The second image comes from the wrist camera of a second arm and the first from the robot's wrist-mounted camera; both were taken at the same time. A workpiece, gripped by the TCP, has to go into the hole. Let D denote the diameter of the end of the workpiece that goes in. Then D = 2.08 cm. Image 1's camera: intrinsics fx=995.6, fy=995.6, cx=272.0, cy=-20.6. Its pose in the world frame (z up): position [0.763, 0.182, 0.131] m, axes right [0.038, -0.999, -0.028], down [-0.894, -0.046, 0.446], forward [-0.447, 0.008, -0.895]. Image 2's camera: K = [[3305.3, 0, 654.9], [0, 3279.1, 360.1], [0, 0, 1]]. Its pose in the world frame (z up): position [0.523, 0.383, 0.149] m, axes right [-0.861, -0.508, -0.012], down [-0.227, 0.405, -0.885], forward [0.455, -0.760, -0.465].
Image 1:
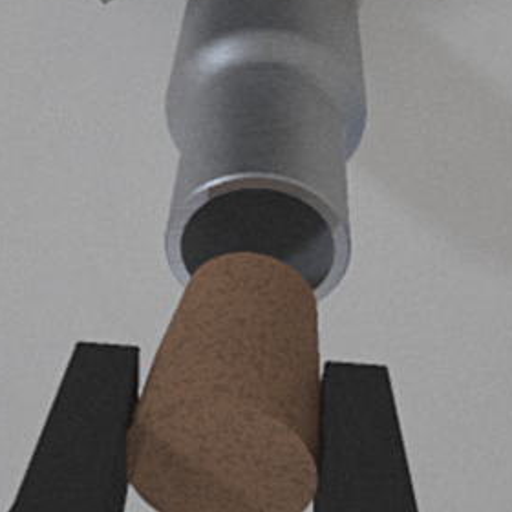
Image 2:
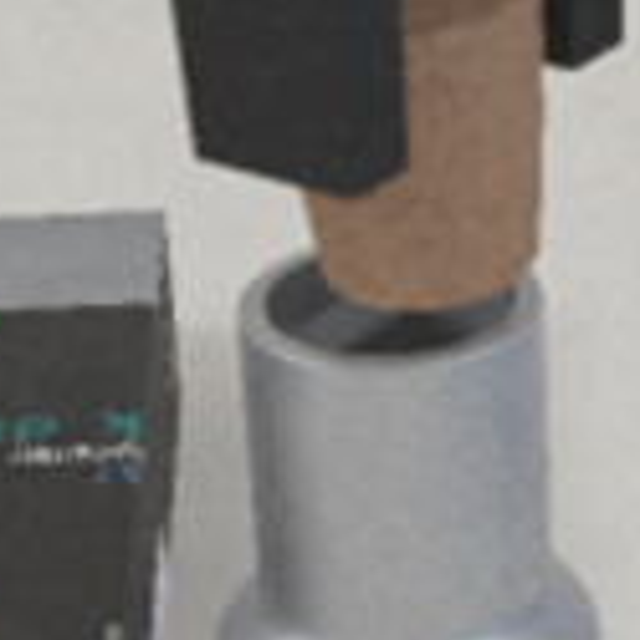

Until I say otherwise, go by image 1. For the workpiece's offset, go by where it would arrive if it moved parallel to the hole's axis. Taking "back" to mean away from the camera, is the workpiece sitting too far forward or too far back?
too far back
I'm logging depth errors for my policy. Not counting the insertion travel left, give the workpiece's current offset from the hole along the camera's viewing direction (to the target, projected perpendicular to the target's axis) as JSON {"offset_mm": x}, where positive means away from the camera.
{"offset_mm": 4.7}
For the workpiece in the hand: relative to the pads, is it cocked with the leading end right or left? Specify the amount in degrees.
right, 6°
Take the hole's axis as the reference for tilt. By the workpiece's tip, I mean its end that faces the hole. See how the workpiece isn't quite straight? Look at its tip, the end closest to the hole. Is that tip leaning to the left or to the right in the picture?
Right
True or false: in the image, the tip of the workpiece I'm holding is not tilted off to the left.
True
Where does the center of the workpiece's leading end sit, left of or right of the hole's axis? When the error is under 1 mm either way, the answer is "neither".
neither
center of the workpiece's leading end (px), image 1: [250, 305]
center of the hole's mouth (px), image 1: [257, 250]
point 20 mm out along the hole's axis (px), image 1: [250, 366]
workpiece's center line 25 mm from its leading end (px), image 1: [219, 467]
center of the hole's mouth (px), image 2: [390, 297]
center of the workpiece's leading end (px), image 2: [431, 253]
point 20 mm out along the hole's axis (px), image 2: [378, 77]
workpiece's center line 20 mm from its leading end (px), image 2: [404, 36]
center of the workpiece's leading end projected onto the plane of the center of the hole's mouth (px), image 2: [433, 312]
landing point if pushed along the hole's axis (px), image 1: [252, 276]
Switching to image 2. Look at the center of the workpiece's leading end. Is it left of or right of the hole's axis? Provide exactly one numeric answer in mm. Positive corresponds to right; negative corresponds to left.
3.5
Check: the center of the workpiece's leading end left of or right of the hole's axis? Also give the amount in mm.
right, 3.5 mm
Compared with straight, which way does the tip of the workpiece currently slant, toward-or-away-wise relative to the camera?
Away from the camera
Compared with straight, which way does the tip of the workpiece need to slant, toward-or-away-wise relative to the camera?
Toward the camera
